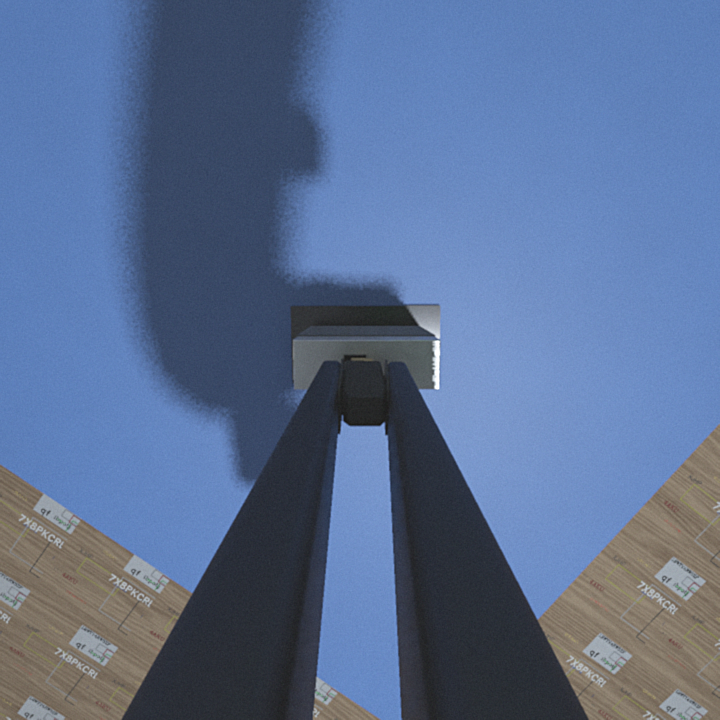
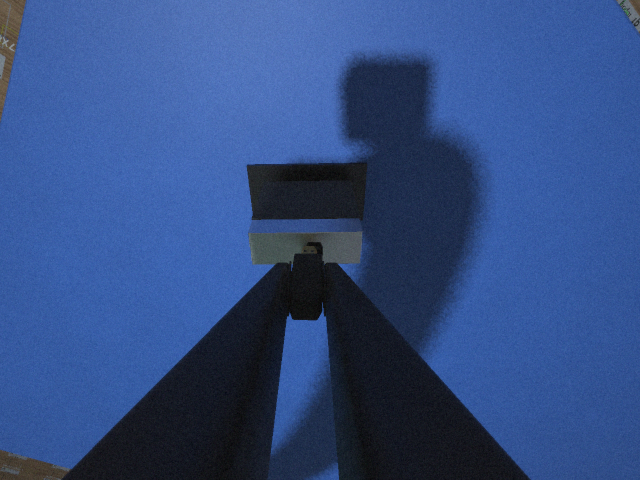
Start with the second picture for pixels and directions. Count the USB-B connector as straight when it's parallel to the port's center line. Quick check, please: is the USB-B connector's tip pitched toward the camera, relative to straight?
No
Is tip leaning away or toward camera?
away
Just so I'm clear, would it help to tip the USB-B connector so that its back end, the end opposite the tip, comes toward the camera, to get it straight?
No
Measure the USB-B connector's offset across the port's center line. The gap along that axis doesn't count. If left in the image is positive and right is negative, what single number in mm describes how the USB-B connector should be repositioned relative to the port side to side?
-2.6 mm
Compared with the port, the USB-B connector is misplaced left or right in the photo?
Left
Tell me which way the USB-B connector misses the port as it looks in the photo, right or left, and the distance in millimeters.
Left, 2.6 millimeters
